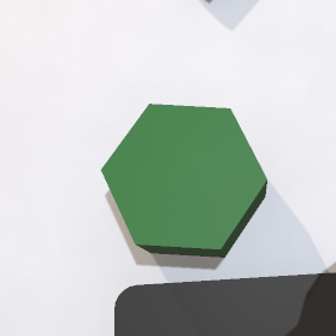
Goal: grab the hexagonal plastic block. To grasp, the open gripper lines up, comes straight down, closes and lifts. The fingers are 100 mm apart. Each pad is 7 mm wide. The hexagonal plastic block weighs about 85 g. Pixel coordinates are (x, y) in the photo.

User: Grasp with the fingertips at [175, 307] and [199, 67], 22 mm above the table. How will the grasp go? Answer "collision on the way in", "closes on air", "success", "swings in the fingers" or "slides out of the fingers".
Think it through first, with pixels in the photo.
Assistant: Way in: clear.
The fingers overlap it by 13 mm from their tips.
Width at the pads: 55 mm
Once gripped, the pads press on it head-on.
Weight: about 85 g
Center of mass: [188, 184], 0 mm horizontally from the middle of where it's gripped
The pads can hold that.
Answer: success
